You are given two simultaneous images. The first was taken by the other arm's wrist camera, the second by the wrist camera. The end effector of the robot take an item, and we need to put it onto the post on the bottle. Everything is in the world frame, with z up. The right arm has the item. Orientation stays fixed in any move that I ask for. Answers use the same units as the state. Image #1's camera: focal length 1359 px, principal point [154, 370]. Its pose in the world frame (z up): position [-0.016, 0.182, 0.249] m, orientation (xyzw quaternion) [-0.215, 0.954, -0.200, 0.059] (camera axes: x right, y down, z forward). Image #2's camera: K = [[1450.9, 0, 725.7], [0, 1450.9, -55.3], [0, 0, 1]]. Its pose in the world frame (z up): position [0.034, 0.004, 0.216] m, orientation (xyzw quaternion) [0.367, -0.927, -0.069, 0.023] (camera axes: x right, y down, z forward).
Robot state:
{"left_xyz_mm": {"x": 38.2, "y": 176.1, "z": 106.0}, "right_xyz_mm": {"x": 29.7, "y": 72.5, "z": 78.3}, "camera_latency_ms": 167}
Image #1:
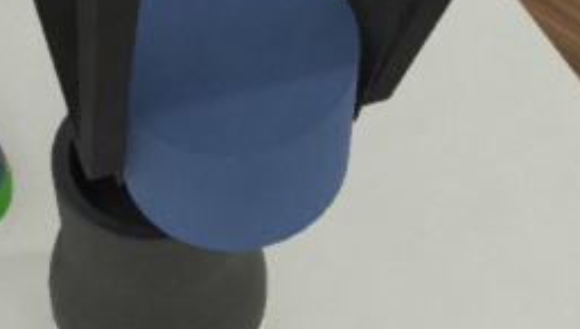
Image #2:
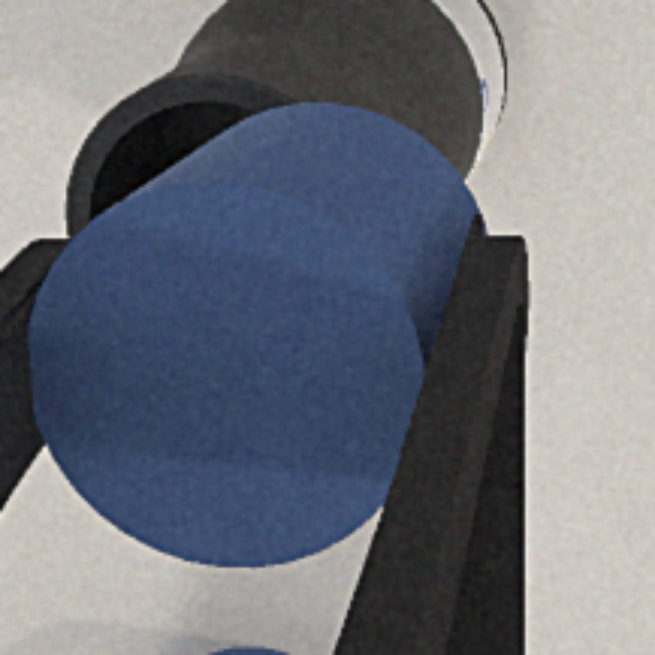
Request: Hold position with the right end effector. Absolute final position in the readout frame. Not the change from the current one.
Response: {"x": 29.7, "y": 72.5, "z": 78.3}
